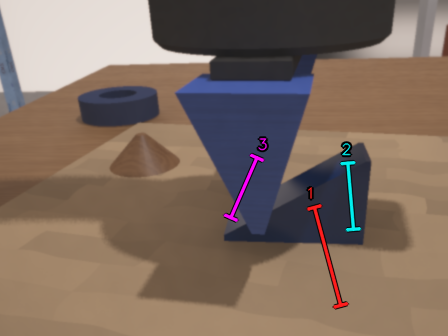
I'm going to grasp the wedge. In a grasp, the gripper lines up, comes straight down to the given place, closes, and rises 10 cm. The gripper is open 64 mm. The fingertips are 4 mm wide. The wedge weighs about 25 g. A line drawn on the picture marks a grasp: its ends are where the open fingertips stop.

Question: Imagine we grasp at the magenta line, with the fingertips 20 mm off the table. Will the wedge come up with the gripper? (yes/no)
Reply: no
